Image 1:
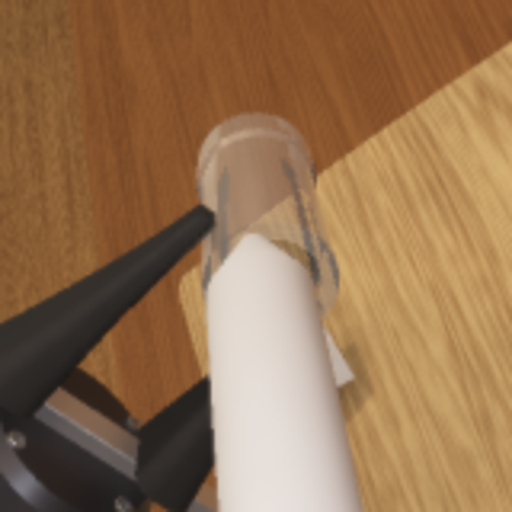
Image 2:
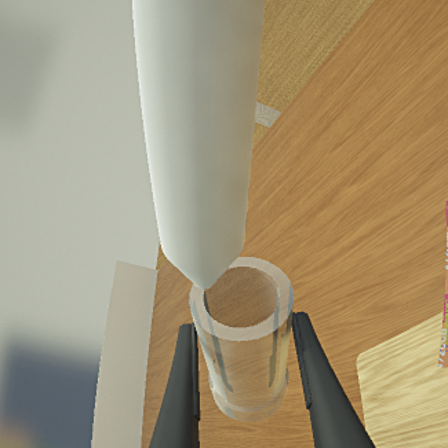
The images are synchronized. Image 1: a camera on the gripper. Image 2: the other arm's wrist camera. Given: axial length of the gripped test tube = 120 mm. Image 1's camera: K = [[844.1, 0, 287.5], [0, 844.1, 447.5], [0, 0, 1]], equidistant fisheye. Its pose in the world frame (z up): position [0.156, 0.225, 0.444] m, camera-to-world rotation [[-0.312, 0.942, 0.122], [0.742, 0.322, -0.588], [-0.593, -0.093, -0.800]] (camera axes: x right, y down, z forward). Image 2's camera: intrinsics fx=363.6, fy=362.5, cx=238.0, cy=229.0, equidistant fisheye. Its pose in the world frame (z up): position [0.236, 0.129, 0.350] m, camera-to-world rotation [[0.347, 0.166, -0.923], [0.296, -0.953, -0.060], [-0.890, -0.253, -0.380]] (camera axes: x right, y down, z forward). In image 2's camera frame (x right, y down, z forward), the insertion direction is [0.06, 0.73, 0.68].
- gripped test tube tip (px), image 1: (253, 243)
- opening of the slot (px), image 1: (271, 284)
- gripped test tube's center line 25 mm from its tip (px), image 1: (263, 317)
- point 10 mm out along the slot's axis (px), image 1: (274, 307)
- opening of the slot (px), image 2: (241, 295)
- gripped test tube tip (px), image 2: (204, 282)
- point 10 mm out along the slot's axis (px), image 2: (239, 272)
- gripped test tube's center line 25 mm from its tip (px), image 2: (201, 221)
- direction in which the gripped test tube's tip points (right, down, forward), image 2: [-0.05, 0.69, 0.73]
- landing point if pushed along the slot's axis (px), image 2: (205, 285)
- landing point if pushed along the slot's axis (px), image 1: (253, 240)

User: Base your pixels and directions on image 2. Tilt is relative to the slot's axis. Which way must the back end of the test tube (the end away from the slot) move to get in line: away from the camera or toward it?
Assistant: Away from the camera

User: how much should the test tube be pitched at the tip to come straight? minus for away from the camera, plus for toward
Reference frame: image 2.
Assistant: +4°

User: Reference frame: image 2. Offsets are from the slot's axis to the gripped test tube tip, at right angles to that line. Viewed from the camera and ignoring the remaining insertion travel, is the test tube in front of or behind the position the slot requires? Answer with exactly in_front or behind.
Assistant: behind

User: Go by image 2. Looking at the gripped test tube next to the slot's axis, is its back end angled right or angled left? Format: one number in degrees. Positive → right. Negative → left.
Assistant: 6

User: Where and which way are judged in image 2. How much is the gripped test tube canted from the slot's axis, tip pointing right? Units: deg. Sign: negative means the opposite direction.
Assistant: -6

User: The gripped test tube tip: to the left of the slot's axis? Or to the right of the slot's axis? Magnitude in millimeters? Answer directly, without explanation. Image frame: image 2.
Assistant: 10 mm left

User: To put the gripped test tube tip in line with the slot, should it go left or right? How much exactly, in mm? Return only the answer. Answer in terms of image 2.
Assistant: 10 mm right

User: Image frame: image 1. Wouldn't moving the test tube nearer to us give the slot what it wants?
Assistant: No

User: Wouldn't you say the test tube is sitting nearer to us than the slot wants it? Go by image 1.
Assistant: Yes
